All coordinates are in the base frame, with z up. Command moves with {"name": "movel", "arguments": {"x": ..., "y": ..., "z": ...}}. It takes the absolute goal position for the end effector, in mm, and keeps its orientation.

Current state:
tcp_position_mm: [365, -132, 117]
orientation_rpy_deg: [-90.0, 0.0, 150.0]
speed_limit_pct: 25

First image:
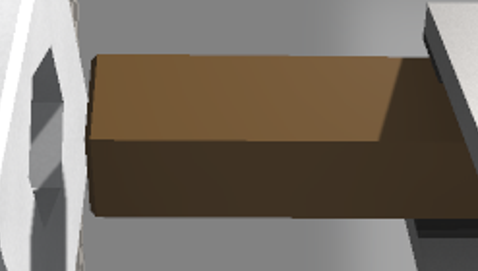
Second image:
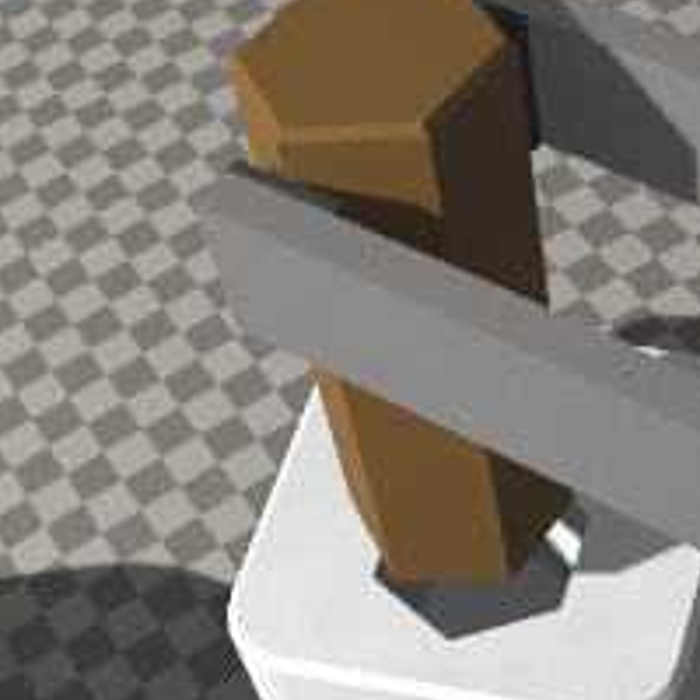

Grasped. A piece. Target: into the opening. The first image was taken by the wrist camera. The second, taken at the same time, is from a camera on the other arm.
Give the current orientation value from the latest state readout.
[-90.0, 0.0, 150.0]
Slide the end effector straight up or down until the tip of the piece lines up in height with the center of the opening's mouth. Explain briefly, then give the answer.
Now at [365, -132, 117]
Move by [0, 0, -9]
x: 365 + 0 = 365
y: -132 + 0 = -132
z: 117 - 9 = 108
Answer: {"name": "movel", "arguments": {"x": 365, "y": -132, "z": 108}}
